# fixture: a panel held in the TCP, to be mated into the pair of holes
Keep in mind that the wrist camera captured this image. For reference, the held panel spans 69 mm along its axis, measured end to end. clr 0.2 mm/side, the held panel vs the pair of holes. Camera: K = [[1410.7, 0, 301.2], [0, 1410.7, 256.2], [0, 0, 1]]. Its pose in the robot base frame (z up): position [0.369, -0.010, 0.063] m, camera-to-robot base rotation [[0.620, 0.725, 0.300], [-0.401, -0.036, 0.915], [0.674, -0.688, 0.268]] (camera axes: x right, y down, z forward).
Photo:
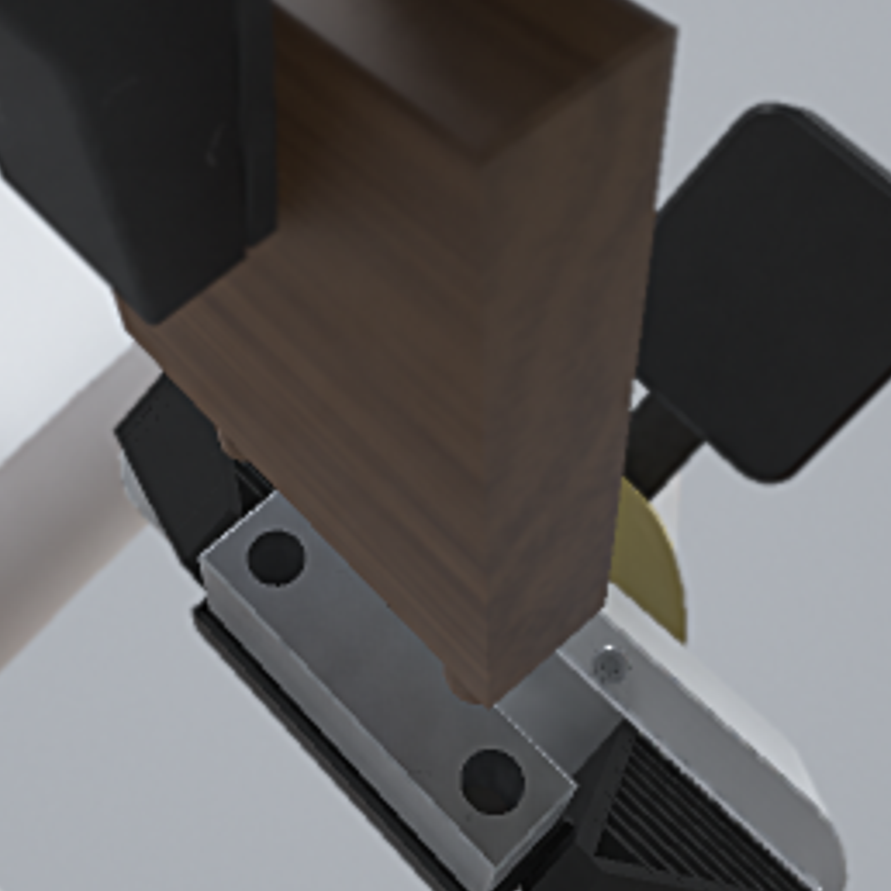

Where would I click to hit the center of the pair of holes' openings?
[379, 664]
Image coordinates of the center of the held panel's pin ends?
[357, 548]
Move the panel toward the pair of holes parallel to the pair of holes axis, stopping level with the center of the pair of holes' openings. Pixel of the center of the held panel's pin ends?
[353, 633]
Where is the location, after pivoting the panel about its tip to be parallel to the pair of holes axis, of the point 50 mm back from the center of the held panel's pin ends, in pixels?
[372, 211]
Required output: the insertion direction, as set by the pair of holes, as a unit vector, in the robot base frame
[0.66, 0.74, -0.14]
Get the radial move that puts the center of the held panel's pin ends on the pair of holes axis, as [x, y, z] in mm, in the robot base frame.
[2.9, -2.7, -0.6]
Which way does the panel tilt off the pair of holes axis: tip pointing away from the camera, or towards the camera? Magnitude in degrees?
Towards, 6°
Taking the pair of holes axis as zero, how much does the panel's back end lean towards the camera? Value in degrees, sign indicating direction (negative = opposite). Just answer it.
-6
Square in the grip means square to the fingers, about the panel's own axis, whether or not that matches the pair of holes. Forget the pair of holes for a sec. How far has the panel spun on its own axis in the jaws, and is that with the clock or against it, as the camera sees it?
3 degrees with the clock
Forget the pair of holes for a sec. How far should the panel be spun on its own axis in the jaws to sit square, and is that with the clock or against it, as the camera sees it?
3 degrees against the clock
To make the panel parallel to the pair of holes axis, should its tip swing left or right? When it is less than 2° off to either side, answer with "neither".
Left
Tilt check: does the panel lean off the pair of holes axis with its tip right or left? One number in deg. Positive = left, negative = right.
-6
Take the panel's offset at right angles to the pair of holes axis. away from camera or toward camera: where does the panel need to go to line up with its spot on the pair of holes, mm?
toward camera, 2.9 mm
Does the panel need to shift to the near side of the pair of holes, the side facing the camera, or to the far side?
near
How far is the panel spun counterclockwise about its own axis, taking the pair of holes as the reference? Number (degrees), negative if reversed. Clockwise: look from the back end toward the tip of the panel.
-3
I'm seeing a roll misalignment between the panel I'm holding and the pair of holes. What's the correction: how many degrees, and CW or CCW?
3° CCW
